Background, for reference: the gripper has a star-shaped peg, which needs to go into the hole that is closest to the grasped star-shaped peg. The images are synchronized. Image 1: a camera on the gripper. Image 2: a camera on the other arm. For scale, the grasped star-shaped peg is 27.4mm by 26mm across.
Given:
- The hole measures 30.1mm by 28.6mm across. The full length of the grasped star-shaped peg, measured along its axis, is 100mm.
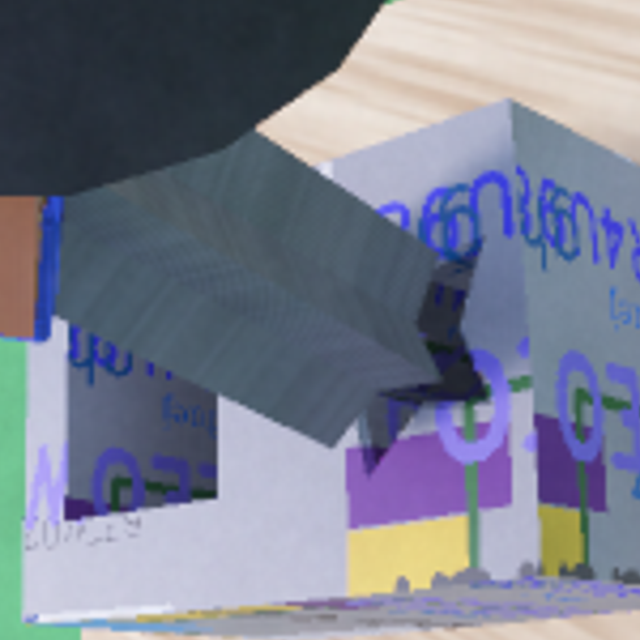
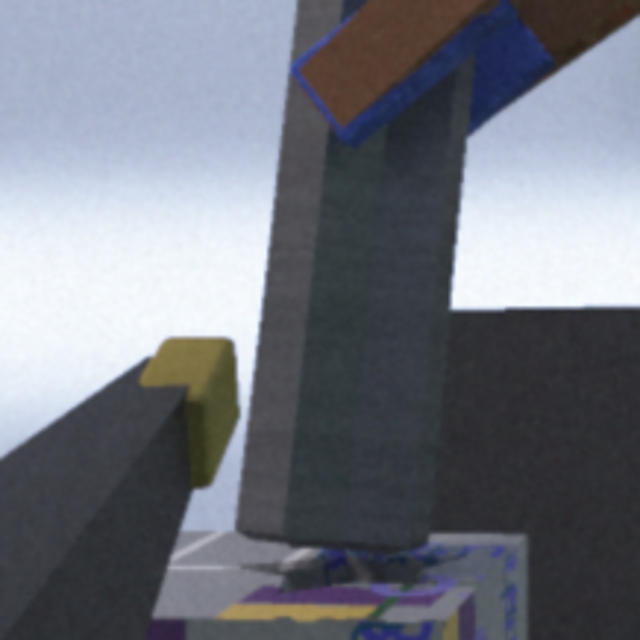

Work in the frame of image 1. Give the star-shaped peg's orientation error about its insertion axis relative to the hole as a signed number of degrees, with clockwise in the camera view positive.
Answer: -3.9°
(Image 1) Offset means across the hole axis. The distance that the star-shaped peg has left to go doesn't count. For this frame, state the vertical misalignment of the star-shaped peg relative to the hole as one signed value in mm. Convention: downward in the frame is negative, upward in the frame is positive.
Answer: -1 mm
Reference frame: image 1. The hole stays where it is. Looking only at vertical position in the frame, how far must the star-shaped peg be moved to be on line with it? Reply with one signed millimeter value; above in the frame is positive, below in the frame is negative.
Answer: +1 mm
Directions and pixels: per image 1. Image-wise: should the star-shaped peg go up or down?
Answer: Up
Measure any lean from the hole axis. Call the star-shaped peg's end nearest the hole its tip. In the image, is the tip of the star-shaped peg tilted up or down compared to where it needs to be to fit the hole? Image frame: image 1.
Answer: down
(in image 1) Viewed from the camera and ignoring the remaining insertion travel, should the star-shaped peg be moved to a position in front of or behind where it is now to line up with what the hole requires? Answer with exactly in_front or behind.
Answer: in_front
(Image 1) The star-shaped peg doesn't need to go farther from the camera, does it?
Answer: No, it doesn't.
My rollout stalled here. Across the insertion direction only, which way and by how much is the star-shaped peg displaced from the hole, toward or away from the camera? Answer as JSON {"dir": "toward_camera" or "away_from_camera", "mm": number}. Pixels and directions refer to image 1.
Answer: {"dir": "away_from_camera", "mm": 2}
